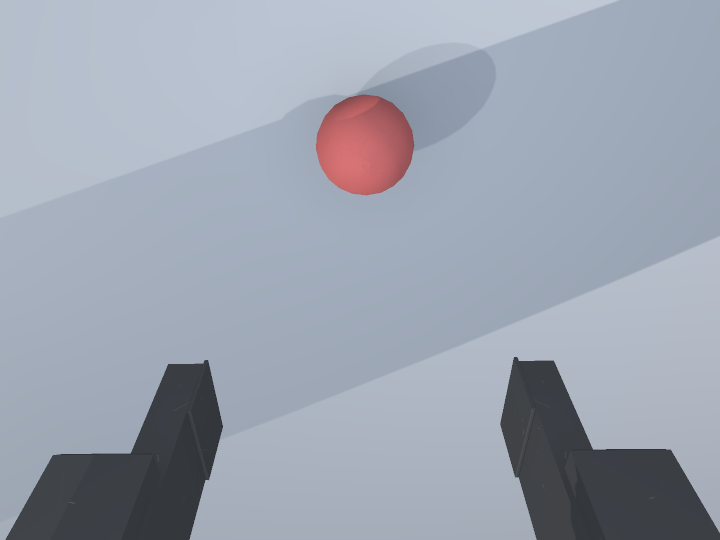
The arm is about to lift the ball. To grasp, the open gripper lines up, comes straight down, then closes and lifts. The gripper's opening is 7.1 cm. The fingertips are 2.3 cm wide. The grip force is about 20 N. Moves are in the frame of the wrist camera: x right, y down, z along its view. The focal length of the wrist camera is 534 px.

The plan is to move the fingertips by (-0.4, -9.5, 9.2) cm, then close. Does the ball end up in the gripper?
Yes.

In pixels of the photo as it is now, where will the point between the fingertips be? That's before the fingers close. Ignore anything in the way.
(350, 113)

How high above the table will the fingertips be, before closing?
1.8 cm
